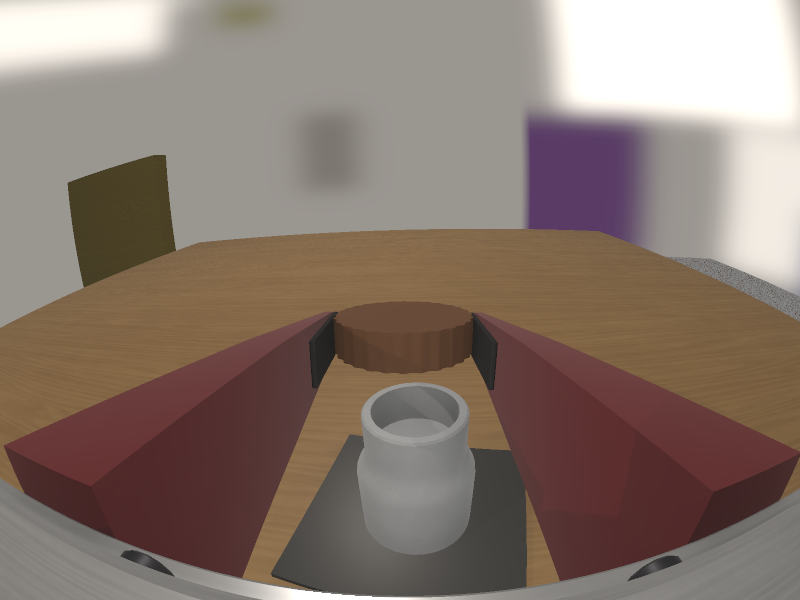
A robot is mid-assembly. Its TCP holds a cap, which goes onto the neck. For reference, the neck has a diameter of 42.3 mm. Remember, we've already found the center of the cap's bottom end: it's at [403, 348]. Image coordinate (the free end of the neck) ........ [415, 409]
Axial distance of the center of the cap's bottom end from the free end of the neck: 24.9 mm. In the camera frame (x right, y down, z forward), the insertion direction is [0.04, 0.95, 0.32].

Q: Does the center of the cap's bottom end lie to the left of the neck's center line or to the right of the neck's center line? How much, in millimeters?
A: left, 3.6 mm
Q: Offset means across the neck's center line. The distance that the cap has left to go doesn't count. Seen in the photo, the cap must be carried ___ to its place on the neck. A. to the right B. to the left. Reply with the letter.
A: A
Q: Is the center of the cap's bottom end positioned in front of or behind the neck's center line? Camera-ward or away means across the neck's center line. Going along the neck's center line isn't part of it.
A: behind
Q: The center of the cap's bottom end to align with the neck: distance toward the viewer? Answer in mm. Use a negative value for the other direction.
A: 3.6
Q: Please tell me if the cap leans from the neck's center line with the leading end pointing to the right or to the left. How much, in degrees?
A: left, 1.5 deg
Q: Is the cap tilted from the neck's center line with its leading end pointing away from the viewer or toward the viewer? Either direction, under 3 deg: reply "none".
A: toward
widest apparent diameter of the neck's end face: 104 px
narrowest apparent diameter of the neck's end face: 60 px
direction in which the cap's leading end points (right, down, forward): [0.01, 0.98, 0.19]
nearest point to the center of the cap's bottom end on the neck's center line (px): [413, 352]
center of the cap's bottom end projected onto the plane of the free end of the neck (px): [405, 404]
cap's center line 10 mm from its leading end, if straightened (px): [402, 323]
